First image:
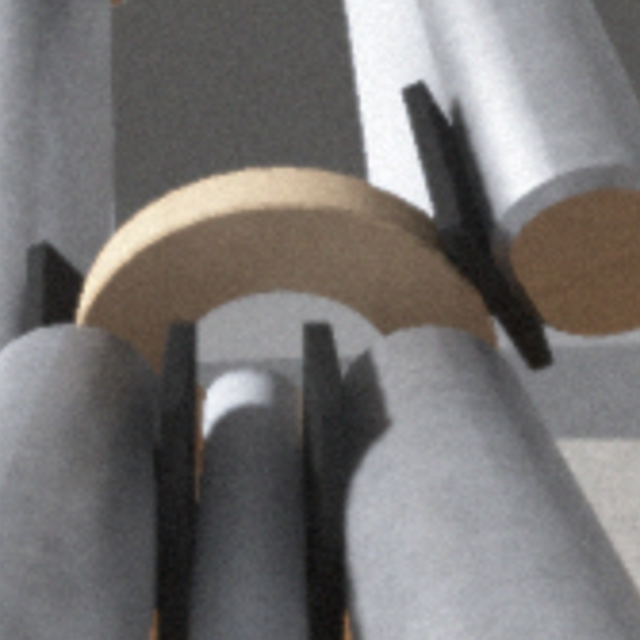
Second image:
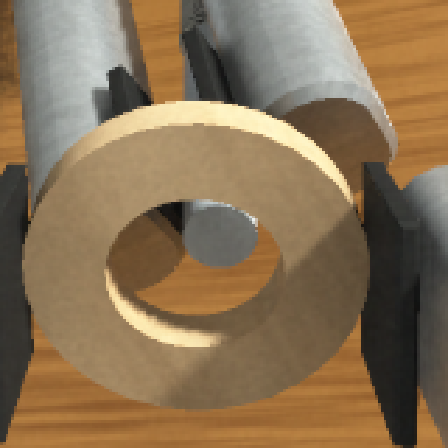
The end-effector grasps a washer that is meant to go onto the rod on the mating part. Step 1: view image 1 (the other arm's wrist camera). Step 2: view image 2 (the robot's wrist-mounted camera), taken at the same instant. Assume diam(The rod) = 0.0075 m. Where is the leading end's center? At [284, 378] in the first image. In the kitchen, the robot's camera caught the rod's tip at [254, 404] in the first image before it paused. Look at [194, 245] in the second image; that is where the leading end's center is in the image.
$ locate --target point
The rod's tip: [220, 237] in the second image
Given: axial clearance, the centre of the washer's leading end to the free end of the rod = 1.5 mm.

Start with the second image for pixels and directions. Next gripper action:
It's lined up and straight, so push it straight on.
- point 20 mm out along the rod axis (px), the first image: [259, 246]
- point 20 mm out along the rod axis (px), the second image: [228, 391]
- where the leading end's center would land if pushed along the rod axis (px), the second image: [194, 236]
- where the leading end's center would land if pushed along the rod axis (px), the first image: [284, 392]
